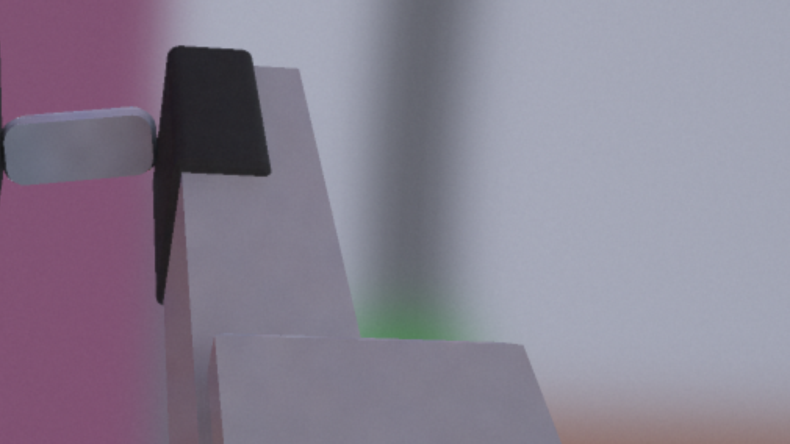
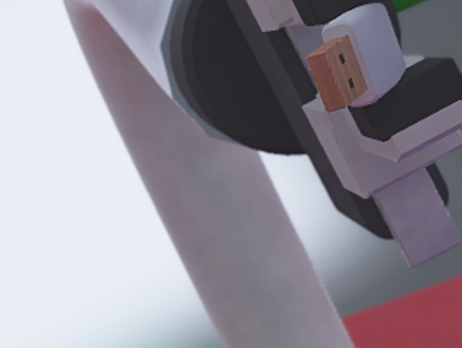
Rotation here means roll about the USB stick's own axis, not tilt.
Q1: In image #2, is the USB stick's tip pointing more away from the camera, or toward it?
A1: Toward
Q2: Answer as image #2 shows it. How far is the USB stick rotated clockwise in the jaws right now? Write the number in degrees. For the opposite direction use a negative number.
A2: 8
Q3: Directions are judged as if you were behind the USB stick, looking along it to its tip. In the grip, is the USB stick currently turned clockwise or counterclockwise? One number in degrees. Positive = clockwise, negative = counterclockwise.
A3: -8
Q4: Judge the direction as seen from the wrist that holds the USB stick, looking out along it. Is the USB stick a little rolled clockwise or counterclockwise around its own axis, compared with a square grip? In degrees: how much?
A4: 8° counterclockwise
